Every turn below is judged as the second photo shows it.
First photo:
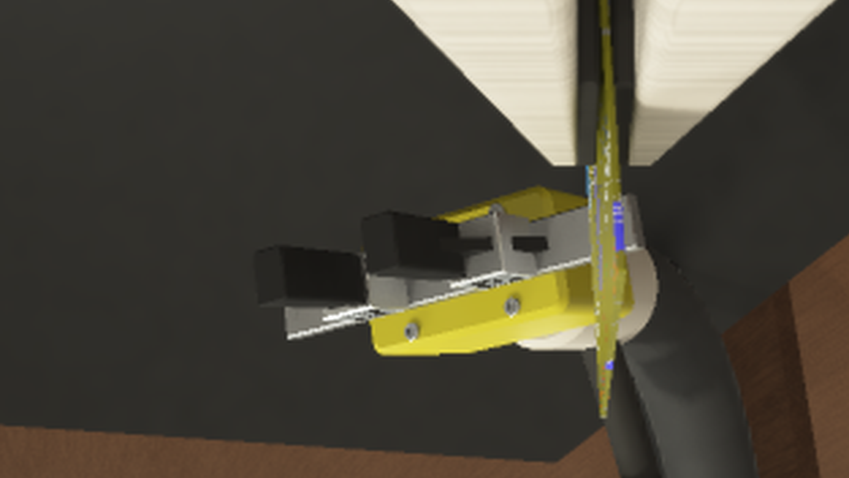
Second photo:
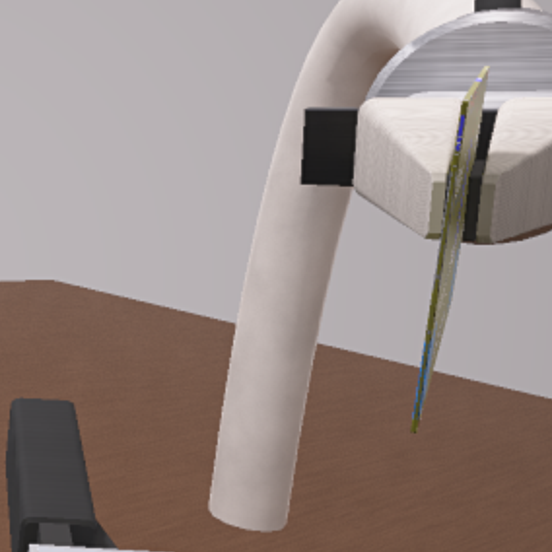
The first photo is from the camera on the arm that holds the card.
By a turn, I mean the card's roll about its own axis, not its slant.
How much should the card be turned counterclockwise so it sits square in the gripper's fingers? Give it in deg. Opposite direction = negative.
3

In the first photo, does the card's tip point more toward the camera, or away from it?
Away

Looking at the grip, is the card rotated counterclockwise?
No
